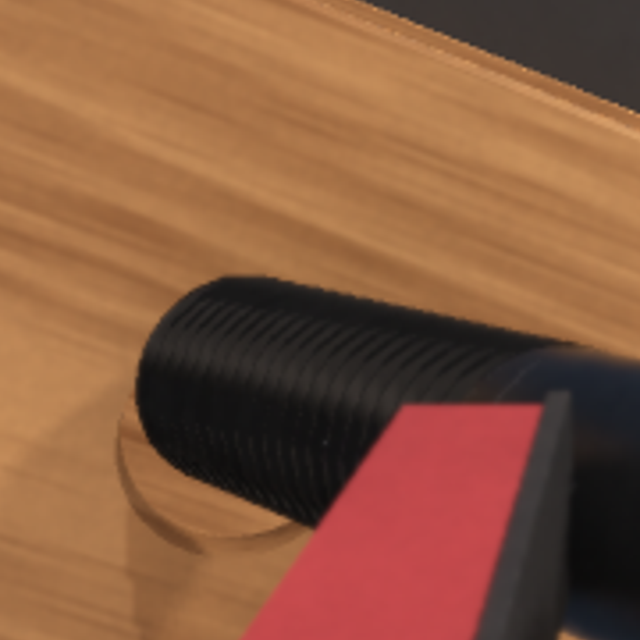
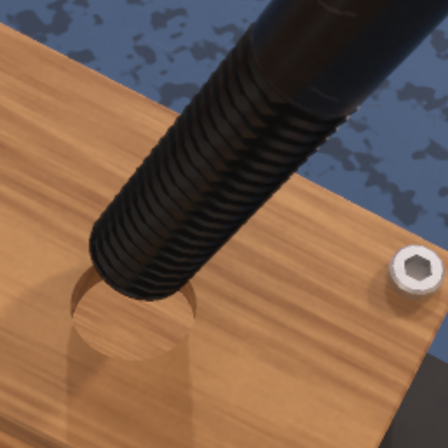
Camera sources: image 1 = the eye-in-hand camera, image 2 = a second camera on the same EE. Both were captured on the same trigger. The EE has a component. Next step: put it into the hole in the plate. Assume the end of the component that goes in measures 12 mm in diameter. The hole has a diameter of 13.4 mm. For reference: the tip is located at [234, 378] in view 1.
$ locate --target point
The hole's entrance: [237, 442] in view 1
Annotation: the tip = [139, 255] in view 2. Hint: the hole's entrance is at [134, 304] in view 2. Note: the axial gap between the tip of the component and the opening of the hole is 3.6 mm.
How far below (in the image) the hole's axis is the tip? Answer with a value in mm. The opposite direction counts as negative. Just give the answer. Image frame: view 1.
-4.4

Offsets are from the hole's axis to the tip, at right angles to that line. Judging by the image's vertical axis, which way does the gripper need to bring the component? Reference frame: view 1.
Down

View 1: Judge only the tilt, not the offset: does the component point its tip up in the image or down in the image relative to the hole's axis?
Down

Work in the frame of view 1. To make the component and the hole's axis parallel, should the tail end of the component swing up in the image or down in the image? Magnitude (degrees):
Down, 2.3 degrees

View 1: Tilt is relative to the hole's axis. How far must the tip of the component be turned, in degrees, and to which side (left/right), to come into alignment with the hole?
20.9 degrees, right

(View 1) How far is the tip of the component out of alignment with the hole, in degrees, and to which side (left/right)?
20.9 degrees, left
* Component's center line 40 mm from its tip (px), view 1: [562, 481]
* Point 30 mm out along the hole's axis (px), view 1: [228, 577]
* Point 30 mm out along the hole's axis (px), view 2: [137, 156]
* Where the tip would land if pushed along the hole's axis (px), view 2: [139, 270]
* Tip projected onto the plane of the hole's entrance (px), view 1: [235, 367]

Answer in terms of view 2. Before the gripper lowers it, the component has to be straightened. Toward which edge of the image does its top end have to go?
Left

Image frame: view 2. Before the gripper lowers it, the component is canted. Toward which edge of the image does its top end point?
Right
